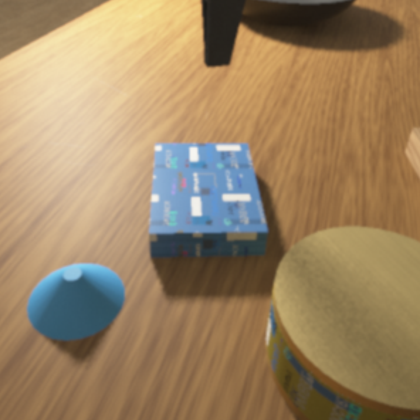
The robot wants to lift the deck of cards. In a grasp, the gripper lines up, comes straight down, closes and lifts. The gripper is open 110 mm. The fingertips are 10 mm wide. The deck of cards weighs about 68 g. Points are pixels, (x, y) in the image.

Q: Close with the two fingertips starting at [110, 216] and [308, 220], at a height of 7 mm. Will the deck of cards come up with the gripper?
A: Yes.
